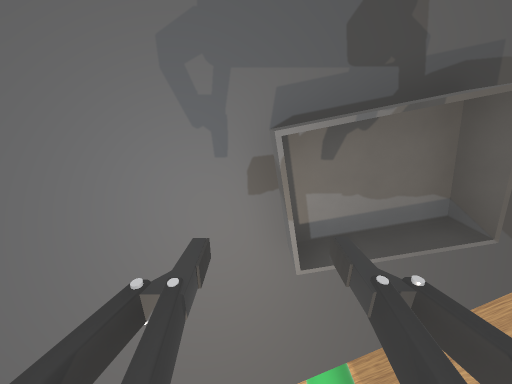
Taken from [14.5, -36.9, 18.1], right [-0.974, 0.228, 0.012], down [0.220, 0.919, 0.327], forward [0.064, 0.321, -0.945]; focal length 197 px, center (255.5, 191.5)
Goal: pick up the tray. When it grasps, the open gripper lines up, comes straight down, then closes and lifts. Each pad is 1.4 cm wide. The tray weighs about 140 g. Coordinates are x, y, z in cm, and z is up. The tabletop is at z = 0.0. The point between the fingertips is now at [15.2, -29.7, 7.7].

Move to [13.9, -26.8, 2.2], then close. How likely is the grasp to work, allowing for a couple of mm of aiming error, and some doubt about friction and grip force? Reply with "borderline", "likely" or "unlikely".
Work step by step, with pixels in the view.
Open fingertips: [245, 236] and [325, 235]
Their height above the table: 2.2 cm
Way in: clear.
The fingers overlap it by 2.2 cm from their tips.
Width at the pads: 0.6 cm
Once gripped, the pads press on it head-on.
Weight: about 140 g
Center of mass: [375, 181], 8.9 cm horizontally from the middle of where it's gripped
The pads can hold that.
Answer: likely
